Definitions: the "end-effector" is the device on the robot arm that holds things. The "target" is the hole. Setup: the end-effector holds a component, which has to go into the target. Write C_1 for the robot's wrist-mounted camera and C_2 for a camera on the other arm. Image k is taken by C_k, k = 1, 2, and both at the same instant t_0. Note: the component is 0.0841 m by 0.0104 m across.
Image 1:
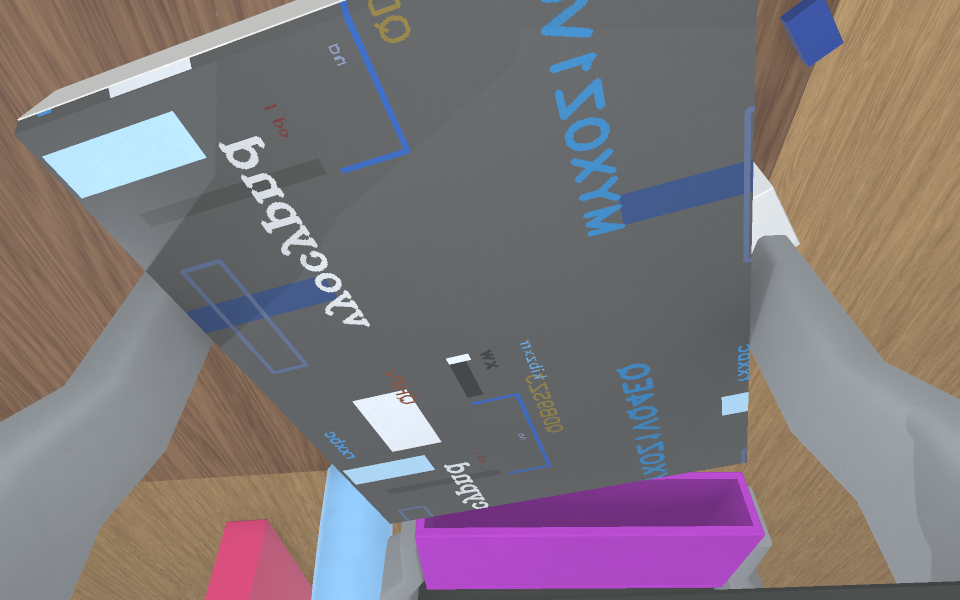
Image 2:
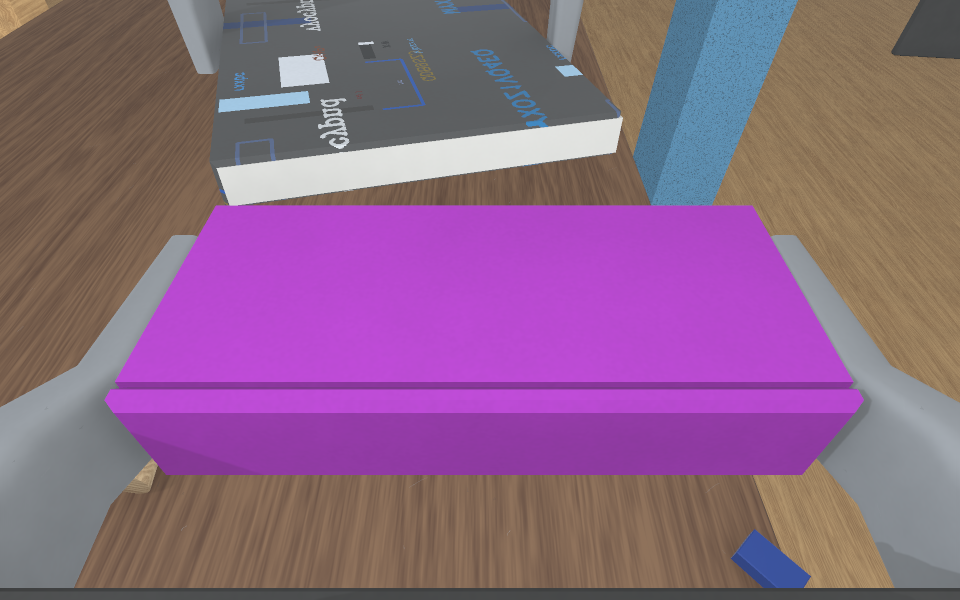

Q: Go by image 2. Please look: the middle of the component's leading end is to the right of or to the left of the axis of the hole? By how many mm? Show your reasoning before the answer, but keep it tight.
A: Leading end at (435, 159), hole at (484, 244)
Gap along the axis ≈ 22.2 mm
Pushed straight in, it lands at (427, 226)
Its miss has a component of 57.8 px to the left
Scale that way ≈ 5.56 px/mm
Offset = 57.8 / 5.56 = 10.4 mm
So: Left, 10.4 mm
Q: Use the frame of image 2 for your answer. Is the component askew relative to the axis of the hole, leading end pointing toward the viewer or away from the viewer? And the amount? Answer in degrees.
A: Toward, 2°
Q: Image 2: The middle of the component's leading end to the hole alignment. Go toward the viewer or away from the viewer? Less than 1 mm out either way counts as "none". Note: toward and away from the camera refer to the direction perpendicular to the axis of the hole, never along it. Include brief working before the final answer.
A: Image 2: leading end at (435, 159), hole at (484, 244)
Image 1: leading end at (556, 476), hole at (585, 502)
Let g be the gap along the axis, d the offset away from image 2's camera, and s the offset to the right in image 2
s ≈ -10.4 mm
In image 2 it looks 17.3 mm out along the axis: 0.64 g - 0.76 d - 0.06 s = 17.3
In image 1 it looks 3.4 mm out along the axis: 0.45 g + 0.81 d + 0.39 s = 3.4
Solving: g = 22.3 mm, d = -3.2 mm
So: Away
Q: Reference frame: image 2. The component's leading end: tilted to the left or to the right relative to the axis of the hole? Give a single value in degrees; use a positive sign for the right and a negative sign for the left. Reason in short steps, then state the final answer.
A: Leading end at (435, 159)
50 mm back along its center line: (392, 66)
If it were straight, that would be at (446, 60)
The difference has a component of 53.7 px to the left
At about 3.74 px/mm, that's 53.7 / 3.74 = 14.4 mm
Its rear end leans asin(14.4 / 50) = 17° that way, so its leading end points to the right
So: 17
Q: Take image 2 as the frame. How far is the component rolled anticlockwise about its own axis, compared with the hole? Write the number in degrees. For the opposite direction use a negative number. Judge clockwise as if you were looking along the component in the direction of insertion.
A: 2
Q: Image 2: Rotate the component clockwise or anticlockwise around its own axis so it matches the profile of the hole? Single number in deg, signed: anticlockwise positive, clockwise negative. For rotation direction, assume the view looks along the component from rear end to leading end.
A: -2
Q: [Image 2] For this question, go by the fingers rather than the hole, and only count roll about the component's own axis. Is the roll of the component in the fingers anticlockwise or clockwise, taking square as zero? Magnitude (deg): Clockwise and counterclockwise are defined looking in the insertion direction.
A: 0°
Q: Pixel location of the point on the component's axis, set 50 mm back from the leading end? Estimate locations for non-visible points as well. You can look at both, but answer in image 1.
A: (496, 344)
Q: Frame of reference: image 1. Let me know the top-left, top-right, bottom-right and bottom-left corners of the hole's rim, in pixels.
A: (427, 480), (737, 478), (753, 525), (424, 528)
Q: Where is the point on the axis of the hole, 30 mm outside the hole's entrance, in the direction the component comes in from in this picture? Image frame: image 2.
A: (484, 156)
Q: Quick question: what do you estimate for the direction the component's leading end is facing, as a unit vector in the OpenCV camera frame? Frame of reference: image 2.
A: [0.29, 0.67, -0.69]
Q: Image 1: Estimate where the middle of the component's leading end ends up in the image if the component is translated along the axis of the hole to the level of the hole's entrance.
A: (549, 517)
